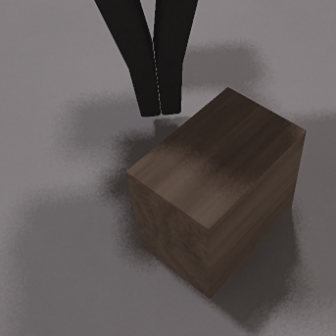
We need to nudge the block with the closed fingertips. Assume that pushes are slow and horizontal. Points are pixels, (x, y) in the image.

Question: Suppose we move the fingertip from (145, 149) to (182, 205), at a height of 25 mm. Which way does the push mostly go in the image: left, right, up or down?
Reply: down

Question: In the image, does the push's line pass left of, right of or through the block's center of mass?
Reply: Left of it

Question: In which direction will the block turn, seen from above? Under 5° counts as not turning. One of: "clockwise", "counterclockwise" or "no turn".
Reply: counterclockwise
